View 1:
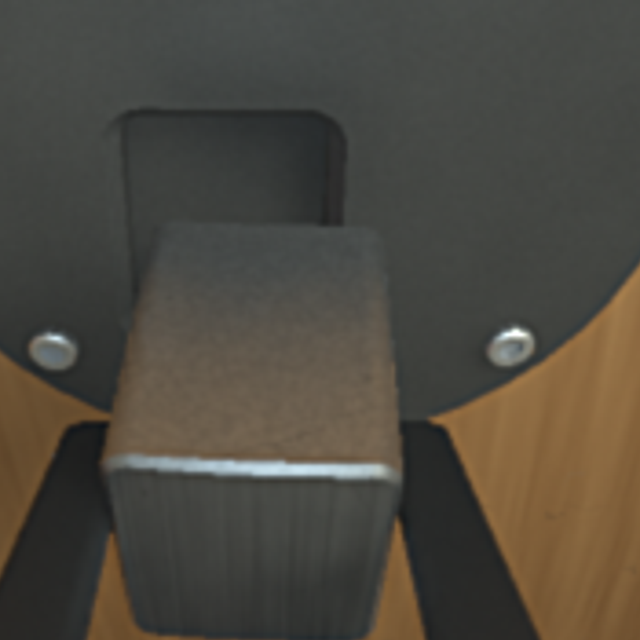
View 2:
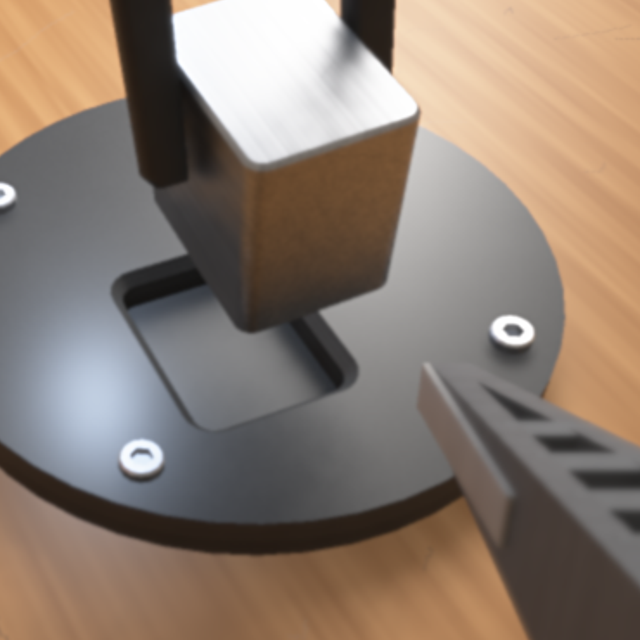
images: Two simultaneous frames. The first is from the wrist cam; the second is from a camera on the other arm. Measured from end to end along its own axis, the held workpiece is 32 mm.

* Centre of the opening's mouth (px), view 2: (230, 328)
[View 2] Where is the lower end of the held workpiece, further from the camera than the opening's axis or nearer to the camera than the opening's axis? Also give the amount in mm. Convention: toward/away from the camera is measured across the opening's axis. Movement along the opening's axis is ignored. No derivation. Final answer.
Further, 2.3 mm
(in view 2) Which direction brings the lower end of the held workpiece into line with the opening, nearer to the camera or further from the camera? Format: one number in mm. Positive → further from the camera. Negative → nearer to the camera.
-2.3
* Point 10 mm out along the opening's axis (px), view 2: (233, 283)
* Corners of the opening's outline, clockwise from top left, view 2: (115, 283), (253, 242), (354, 376), (203, 427)
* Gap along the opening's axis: 17.6 mm
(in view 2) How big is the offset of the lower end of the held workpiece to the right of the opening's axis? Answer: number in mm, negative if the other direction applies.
4.5
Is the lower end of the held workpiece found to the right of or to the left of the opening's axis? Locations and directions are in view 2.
Right
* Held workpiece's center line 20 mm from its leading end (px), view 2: (273, 137)
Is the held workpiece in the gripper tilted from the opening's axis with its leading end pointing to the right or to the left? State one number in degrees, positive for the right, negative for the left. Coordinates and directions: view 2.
1
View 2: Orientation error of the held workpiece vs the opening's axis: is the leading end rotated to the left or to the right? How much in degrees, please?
Right, 1°
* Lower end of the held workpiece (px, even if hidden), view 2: (266, 238)
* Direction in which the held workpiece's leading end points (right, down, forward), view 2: [0.06, 0.59, 0.80]
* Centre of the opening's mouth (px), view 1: (225, 238)
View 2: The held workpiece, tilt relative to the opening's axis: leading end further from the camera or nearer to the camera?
Further
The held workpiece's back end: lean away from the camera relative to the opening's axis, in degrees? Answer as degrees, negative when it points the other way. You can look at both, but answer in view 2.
-5
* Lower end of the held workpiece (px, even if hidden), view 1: (266, 330)
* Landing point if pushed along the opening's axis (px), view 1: (265, 240)
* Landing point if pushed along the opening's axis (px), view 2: (258, 320)
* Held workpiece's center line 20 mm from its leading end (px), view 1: (257, 468)
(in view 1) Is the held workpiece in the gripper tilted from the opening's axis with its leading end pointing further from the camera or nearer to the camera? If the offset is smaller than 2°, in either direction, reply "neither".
Nearer
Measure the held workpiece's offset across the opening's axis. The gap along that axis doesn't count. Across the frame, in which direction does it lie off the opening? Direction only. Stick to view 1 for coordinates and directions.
right
